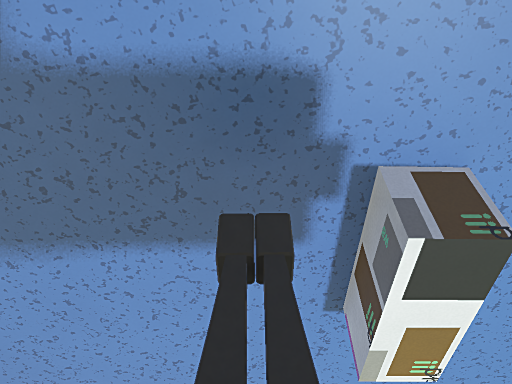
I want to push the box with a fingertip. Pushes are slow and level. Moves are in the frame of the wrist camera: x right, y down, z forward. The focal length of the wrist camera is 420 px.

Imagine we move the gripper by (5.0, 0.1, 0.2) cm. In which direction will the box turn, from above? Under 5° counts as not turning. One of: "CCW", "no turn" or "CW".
CW

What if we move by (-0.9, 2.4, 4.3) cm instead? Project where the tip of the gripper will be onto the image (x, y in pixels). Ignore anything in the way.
(229, 284)

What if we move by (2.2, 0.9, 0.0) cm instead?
(338, 262)
